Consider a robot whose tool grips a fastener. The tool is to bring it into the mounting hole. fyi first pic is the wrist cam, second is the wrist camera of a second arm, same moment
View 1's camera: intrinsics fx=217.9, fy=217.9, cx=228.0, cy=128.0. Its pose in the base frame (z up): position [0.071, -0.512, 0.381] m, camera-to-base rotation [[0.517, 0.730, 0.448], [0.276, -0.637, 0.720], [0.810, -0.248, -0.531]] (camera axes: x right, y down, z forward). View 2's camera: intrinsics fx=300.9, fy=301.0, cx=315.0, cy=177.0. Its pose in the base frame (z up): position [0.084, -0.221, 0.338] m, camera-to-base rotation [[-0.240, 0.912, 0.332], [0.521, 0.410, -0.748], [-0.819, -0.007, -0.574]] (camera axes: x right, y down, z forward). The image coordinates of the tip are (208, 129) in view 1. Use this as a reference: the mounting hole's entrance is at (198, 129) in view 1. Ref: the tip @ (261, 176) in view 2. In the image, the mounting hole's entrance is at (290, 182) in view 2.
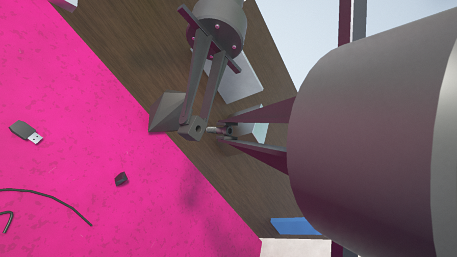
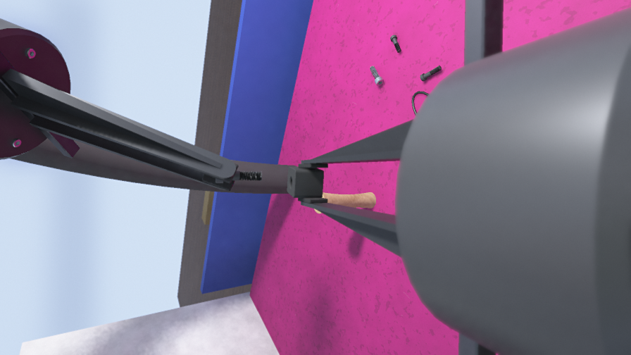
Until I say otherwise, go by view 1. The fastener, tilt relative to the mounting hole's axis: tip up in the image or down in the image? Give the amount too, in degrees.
0°
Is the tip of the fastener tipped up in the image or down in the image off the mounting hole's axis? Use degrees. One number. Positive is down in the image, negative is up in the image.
0
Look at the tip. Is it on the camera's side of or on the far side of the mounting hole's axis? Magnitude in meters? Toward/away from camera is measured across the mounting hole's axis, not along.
0.0039 m to the camera's side
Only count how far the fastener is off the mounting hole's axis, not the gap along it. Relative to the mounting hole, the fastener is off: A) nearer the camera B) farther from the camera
A
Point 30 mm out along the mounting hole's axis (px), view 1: (220, 130)
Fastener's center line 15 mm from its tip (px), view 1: (220, 130)
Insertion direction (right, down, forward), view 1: [-0.75, -0.03, 0.67]
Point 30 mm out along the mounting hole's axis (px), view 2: (240, 181)
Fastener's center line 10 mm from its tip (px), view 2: (244, 175)
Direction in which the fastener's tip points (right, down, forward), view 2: [0.96, 0.03, 0.29]
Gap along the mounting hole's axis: 0.0178 m
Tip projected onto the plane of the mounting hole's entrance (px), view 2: (290, 177)
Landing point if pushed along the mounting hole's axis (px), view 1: (195, 129)
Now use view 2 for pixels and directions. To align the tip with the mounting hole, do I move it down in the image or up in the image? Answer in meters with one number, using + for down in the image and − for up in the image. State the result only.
0.0035
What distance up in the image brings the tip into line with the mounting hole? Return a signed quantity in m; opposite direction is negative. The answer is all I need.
-0.0035
